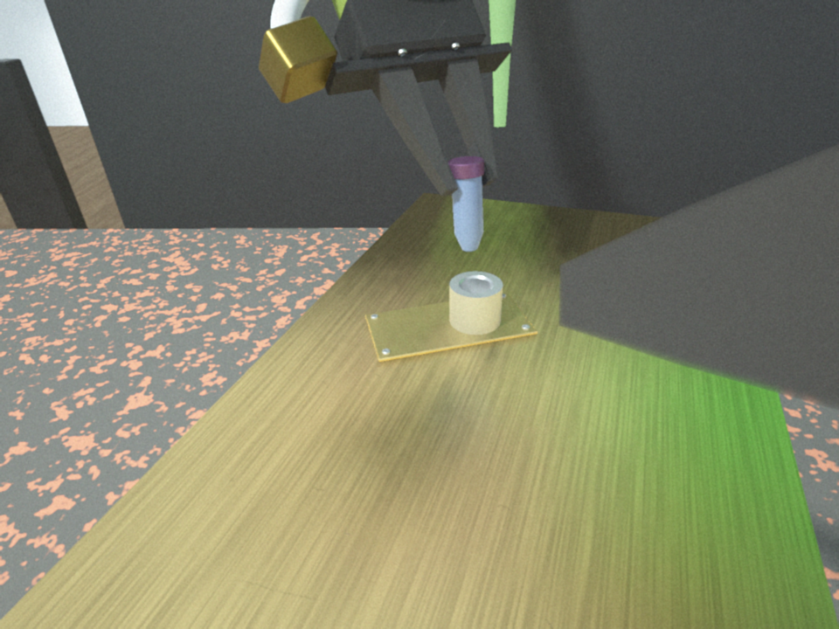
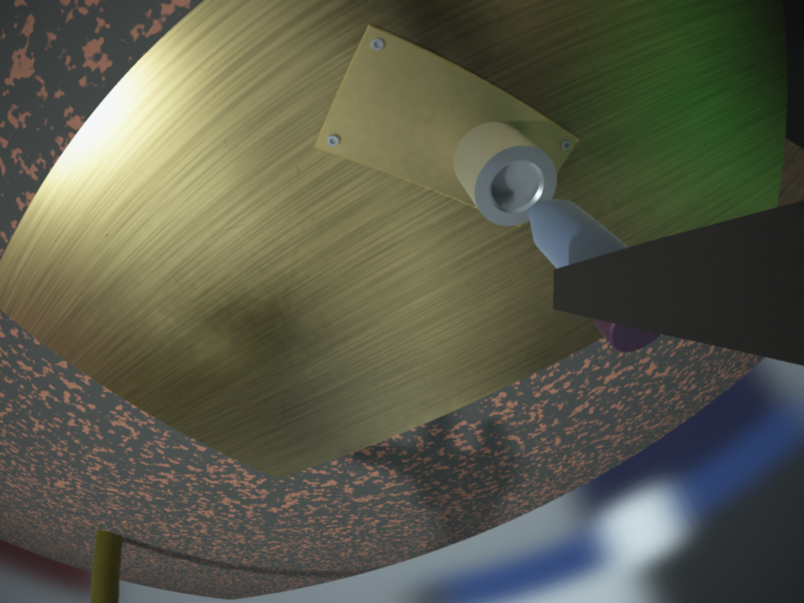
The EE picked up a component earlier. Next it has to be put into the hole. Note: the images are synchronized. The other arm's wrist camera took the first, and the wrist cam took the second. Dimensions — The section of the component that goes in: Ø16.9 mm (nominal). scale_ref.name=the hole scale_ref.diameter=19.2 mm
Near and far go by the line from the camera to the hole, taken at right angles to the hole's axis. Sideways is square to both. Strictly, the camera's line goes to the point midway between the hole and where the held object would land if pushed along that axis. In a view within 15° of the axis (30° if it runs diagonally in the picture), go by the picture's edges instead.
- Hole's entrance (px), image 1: [476, 284]
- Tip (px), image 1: [469, 248]
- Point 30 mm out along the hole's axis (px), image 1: [477, 239]
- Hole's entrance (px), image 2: [517, 187]
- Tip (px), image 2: [542, 212]
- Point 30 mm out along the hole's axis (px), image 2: [555, 232]
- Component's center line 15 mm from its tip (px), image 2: [567, 235]
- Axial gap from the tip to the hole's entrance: 24.1 mm
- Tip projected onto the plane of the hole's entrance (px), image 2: [512, 178]
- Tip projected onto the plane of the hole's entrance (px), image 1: [469, 283]

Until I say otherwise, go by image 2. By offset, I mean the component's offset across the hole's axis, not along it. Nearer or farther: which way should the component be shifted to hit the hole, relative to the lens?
Farther

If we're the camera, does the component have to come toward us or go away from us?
away from us

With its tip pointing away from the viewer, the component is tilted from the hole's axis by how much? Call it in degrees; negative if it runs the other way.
4

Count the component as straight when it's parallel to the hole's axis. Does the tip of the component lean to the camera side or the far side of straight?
It leans to the far side, by 4°.
